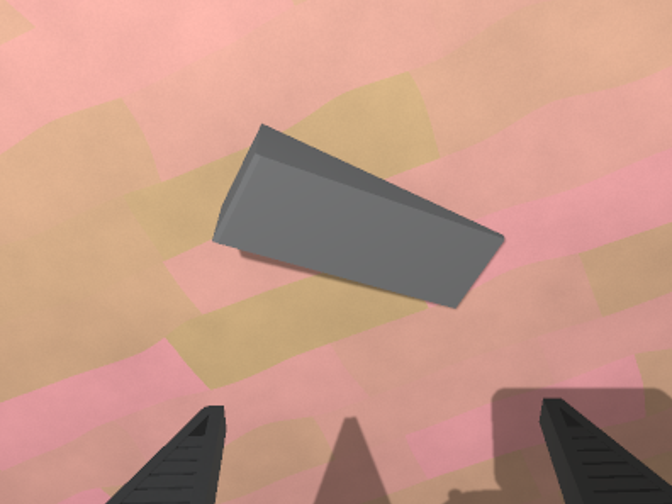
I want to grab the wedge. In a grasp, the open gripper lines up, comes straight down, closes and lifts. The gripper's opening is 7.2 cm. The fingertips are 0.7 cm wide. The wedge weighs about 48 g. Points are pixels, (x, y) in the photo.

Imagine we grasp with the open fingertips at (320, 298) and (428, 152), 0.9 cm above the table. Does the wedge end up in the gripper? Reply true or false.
true
